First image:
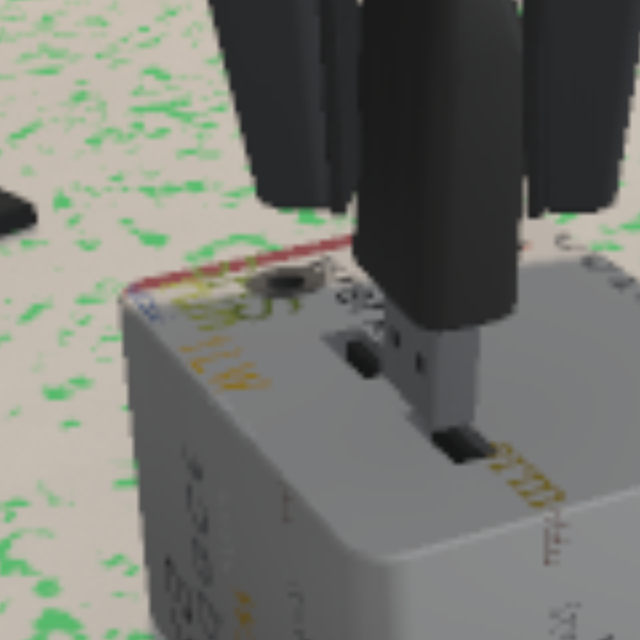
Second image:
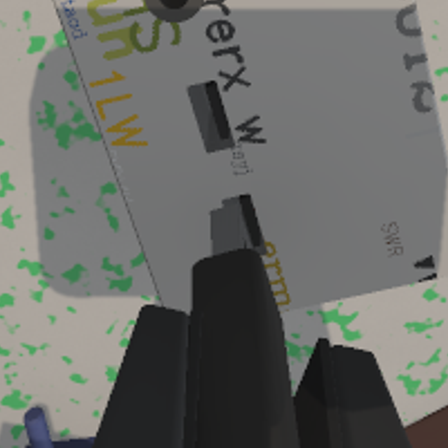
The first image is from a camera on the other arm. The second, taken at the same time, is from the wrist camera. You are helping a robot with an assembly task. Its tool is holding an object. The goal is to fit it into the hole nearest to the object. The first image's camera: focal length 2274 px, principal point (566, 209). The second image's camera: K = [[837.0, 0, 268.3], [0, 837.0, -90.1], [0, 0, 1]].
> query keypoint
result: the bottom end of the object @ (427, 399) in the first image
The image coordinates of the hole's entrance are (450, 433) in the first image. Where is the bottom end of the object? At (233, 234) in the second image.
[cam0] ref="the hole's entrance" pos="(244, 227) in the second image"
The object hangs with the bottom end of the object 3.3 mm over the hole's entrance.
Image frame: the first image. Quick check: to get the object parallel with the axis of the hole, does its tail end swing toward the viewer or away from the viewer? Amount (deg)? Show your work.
If it were straight, the object would be seen about 64° from end-on
It's seen about 60° from end-on
Its tail end leans 64 - 60 = 4° toward the viewer, so its tip points away from the viewer
Answer: 4° away
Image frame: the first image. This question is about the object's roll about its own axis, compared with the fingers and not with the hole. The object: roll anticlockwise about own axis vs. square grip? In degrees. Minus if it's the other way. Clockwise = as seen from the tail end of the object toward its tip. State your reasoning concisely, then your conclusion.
Across its tip, its midline runs from (405, 403) to (448, 394)
Square in the fingers, that would run from (403, 397) to (450, 401)
So it's rolled about 31° anticlockwise
Answer: 31
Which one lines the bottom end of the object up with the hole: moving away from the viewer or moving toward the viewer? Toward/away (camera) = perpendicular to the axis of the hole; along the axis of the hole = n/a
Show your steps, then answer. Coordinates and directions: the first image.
The first image: tip at (427, 399), hole at (450, 433)
The second image: tip at (233, 234), hole at (244, 227)
Let g be the gap along the axis, d the offset away from the first image's camera, and s the offset to the right in the first image
s ≈ -2.1 mm
In the first image it looks 3.4 mm out along the axis: 0.89 g + 0.46 d = 3.4
In the second image it looks 1.1 mm out along the axis: 0.63 g - 0.77 d + 0.14 s = 1.1
Solving: g = 3.3 mm, d = 0.9 mm
Answer: toward
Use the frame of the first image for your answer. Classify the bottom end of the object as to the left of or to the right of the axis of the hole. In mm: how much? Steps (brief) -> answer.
Tip at (427, 399), hole at (450, 433)
Gap along the axis ≈ 3.3 mm
Pushed straight in, it lands at (428, 430)
Its miss has a component of 21.5 px to the left
Scale that way ≈ 10.44 px/mm
Offset = 21.5 / 10.44 = 2.1 mm
Answer: 2.1 mm left
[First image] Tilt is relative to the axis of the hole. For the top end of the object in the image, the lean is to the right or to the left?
right
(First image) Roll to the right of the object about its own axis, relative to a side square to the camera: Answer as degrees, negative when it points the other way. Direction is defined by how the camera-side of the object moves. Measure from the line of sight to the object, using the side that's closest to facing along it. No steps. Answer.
27
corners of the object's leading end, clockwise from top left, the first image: (379, 374), (421, 366), (476, 424), (432, 433)
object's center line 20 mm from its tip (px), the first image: (436, 209)
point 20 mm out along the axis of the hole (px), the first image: (442, 240)
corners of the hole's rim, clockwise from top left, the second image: (221, 199), (249, 193), (268, 254), (240, 260)
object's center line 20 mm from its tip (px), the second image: (241, 343)
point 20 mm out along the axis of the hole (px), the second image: (245, 323)
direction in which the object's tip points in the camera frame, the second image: [-0.10, -0.38, 0.92]
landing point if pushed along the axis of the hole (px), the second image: (233, 220)
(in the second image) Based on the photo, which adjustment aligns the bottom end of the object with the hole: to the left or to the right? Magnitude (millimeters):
1.9 mm right
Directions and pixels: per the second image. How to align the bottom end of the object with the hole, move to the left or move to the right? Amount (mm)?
1.9 mm right
